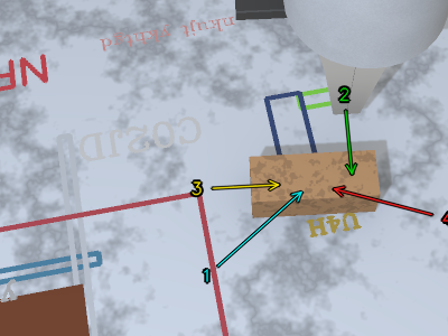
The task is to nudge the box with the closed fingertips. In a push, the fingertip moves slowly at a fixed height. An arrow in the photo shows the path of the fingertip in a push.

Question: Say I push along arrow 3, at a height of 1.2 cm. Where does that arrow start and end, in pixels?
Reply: From [212, 188] to [278, 184]

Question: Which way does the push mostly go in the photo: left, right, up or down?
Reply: right

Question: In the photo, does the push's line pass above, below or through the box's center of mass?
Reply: Through it

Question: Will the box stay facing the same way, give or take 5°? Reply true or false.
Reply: true
